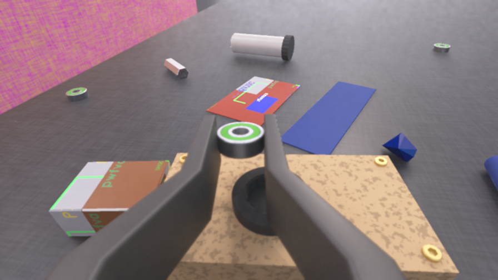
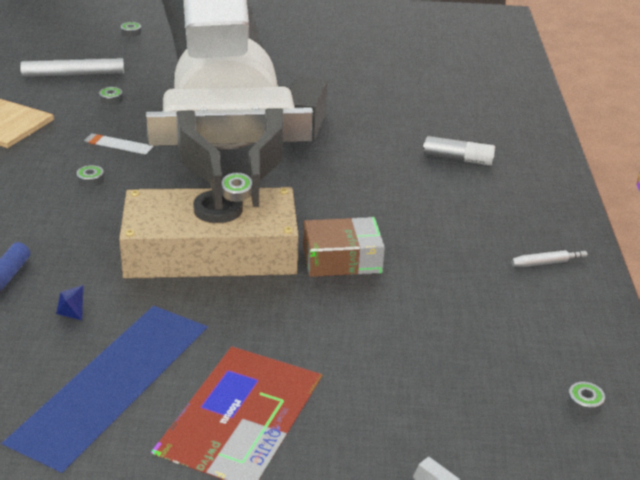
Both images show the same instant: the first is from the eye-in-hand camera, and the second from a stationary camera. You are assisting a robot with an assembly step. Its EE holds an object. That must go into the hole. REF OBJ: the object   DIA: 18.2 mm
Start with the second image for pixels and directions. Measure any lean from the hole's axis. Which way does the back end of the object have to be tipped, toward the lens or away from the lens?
Away from the lens

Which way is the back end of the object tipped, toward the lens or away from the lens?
Toward the lens

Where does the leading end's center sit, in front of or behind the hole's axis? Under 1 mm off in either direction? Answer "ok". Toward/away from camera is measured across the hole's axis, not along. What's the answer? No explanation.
in front

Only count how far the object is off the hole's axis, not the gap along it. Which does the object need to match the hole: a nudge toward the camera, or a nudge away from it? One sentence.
It needs a nudge away from the camera.

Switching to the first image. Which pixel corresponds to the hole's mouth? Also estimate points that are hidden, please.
(270, 191)

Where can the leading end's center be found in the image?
(241, 146)

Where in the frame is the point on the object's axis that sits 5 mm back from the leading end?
(240, 135)

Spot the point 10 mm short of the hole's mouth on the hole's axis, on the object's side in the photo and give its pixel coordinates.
(270, 173)

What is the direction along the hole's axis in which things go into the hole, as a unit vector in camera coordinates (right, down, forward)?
[0.03, 0.81, 0.58]

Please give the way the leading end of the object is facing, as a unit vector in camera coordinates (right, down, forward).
[0.01, 0.89, 0.45]

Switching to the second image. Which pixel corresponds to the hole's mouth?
(217, 201)

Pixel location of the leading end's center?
(237, 191)

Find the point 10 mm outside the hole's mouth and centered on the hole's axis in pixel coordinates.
(217, 187)

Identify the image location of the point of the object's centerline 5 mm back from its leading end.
(236, 184)

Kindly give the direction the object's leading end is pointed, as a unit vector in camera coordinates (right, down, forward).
[-0.03, 0.73, 0.68]

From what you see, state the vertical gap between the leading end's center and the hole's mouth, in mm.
13.8 mm

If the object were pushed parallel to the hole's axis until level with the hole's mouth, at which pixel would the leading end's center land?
(237, 210)

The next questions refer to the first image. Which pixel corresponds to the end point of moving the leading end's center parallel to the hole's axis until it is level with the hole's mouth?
(242, 172)

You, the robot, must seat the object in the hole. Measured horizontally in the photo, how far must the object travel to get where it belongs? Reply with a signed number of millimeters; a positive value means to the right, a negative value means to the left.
+11.0 mm

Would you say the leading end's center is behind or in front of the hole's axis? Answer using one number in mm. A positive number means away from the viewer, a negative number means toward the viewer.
11.2
